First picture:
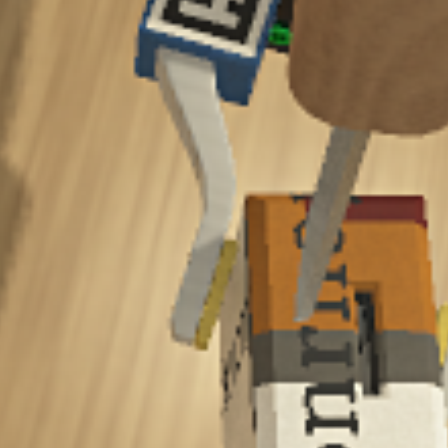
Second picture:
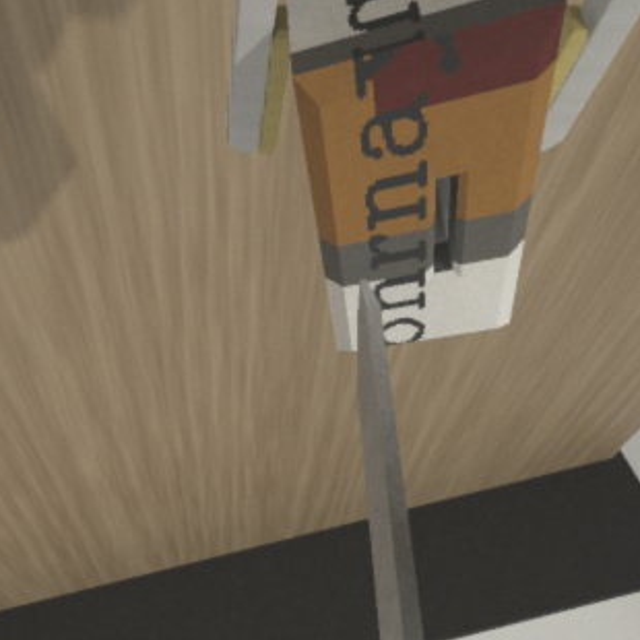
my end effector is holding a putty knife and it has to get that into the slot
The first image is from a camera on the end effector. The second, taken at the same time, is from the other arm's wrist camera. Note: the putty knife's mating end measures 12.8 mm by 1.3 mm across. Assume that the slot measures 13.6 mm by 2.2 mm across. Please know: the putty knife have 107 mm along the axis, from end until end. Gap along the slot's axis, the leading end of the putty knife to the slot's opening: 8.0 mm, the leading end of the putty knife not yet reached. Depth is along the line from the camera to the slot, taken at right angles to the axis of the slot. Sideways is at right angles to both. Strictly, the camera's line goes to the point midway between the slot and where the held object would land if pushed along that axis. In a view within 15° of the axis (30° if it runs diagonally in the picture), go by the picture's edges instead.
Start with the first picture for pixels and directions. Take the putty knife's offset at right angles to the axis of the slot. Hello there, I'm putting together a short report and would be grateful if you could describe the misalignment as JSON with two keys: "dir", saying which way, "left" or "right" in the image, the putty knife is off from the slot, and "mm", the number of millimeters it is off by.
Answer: {"dir": "left", "mm": 9}

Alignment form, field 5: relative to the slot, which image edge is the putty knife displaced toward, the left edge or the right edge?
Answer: Left edge

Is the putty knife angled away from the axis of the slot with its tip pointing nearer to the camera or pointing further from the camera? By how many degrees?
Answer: Nearer, 5°

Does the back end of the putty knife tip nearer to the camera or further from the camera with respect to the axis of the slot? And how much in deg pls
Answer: Further, 5°

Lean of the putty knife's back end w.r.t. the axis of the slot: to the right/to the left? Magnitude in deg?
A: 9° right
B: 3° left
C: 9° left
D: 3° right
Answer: B

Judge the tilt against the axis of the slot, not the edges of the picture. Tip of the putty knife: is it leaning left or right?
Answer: Right.

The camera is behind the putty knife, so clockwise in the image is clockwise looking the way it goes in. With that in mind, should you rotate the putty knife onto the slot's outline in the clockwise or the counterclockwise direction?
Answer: Rotate it in the counterclockwise direction.

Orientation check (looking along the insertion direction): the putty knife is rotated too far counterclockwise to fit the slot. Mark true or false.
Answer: False
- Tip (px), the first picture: [298, 302]
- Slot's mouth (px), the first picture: [369, 340]
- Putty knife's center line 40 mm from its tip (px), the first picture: [365, 78]
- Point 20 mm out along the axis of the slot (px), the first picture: [407, 269]
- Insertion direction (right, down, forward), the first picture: [0.00, 0.37, 0.93]
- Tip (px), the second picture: [361, 298]
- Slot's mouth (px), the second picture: [446, 233]
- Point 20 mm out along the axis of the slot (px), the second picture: [475, 384]
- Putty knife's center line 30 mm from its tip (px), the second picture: [389, 548]
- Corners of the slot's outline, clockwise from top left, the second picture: [437, 184], [460, 179], [453, 275], [434, 278]
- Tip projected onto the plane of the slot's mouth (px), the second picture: [355, 242]
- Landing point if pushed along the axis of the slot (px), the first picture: [287, 329]
